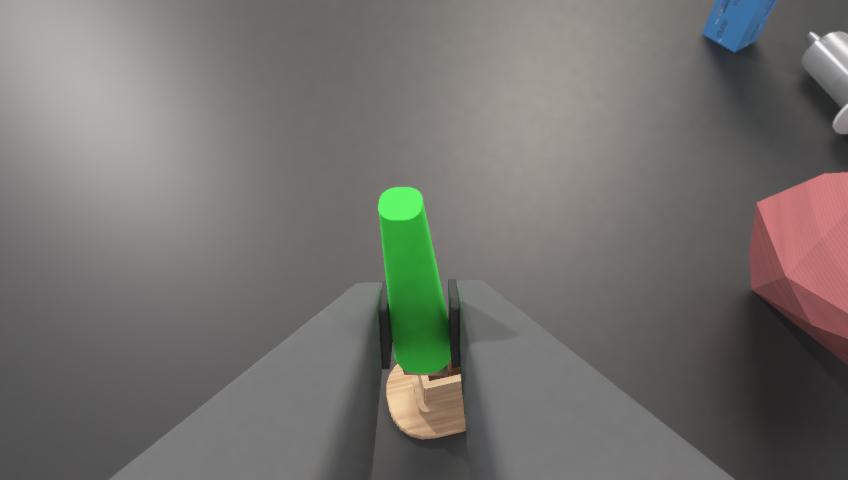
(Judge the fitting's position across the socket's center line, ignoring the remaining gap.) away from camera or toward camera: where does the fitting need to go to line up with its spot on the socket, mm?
away from camera, 4.4 mm
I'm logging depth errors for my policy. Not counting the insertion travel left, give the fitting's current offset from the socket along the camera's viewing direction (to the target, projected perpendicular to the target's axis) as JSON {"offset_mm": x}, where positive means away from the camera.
{"offset_mm": -4.4}
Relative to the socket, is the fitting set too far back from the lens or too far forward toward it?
Too far forward toward the lens, 4.4 mm.
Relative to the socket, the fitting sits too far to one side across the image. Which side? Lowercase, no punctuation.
left
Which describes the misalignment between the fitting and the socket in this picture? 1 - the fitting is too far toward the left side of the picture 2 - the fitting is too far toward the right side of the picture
1
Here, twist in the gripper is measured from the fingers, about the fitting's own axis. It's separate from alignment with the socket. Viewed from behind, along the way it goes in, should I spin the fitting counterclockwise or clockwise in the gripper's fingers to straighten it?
counterclockwise
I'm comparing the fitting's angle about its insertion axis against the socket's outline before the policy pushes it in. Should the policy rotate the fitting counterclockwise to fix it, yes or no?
Yes.
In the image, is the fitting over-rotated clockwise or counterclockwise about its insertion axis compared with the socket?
clockwise
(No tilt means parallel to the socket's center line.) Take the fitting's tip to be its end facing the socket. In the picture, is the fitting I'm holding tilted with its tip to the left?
No
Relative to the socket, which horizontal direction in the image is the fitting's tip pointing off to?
Right
